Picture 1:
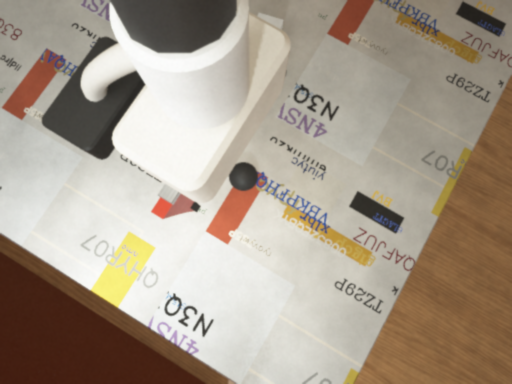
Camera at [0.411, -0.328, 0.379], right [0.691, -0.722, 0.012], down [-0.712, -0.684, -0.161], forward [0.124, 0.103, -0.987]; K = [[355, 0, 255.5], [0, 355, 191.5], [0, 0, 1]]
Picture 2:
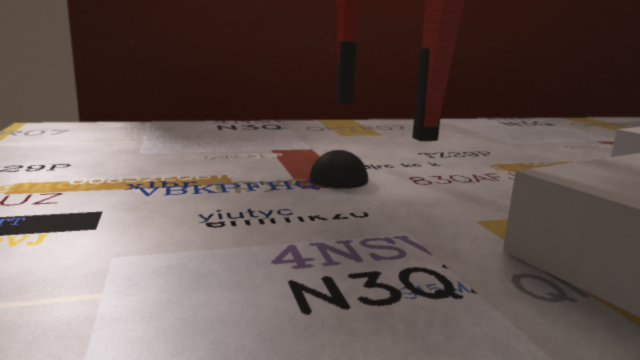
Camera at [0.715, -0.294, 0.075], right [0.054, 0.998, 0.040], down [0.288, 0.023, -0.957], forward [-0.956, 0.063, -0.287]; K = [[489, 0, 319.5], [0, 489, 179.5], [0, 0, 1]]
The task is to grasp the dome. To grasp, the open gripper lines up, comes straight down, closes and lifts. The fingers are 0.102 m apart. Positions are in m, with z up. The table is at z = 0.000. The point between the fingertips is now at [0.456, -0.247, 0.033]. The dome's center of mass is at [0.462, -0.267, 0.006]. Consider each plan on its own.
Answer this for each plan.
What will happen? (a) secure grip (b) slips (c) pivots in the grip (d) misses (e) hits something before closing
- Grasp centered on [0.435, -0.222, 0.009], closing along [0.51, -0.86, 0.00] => e
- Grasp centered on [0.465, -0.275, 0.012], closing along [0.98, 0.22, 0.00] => b
